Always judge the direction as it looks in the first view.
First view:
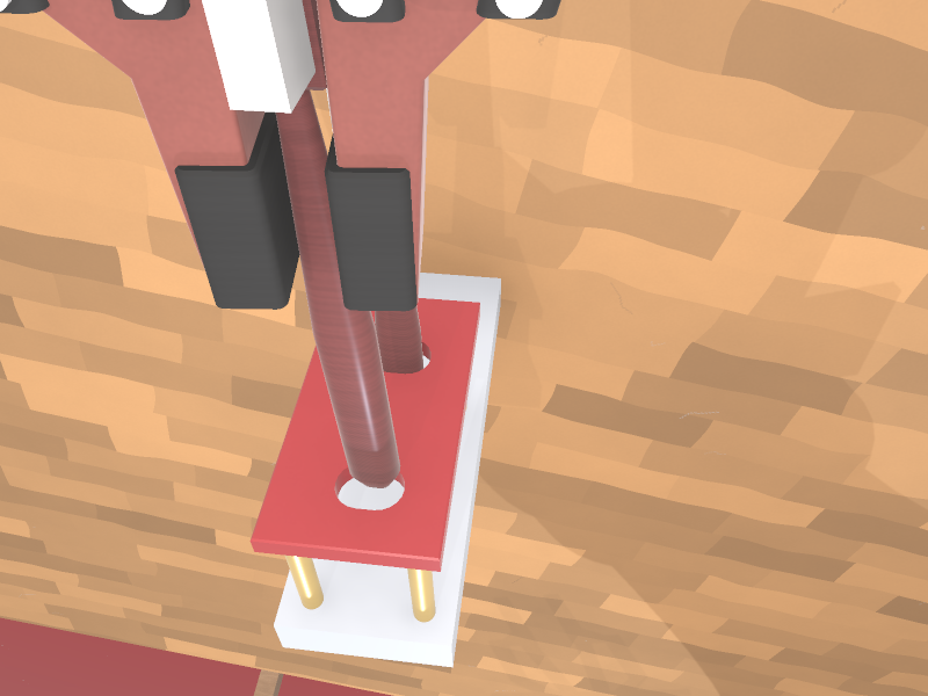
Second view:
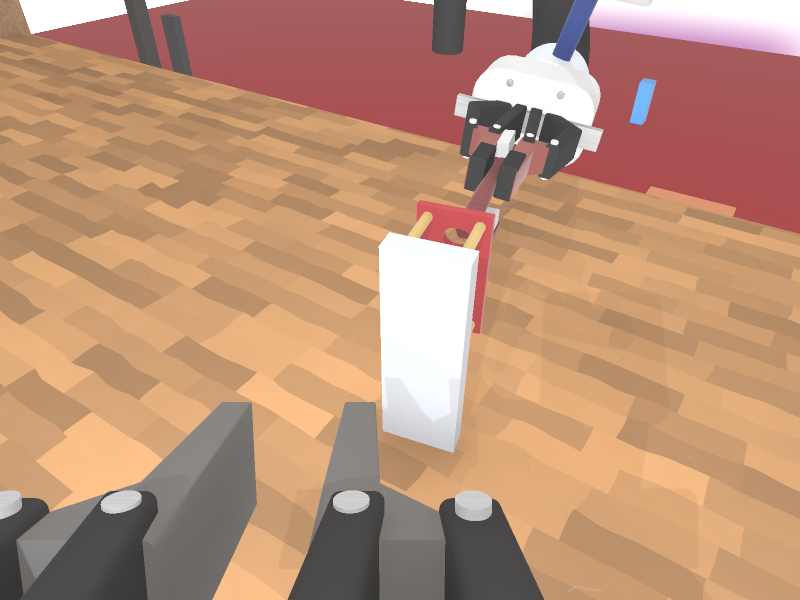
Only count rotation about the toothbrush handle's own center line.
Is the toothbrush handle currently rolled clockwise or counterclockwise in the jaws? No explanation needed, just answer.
clockwise
